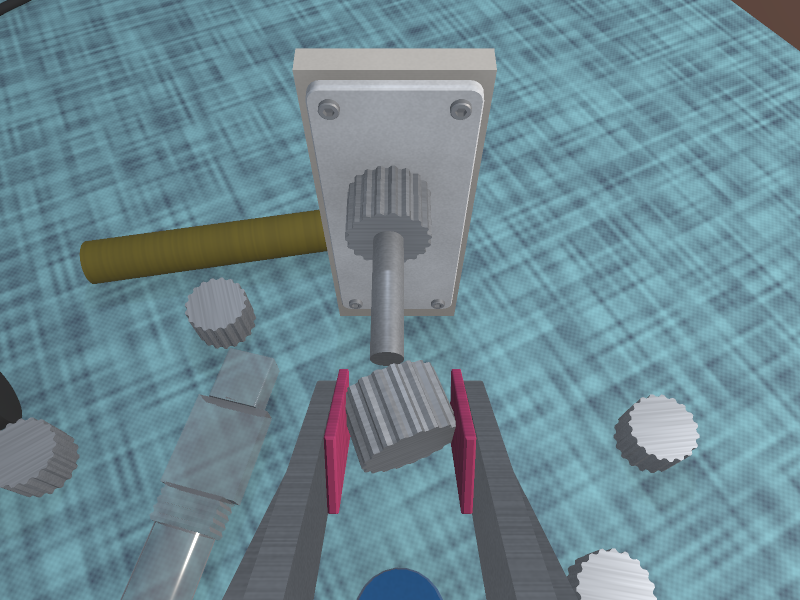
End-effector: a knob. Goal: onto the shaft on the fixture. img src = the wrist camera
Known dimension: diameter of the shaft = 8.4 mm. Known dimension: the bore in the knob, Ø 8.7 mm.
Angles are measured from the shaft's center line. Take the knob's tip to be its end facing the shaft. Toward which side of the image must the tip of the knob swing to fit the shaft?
Right
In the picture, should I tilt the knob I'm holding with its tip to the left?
No
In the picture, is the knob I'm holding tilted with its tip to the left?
Yes
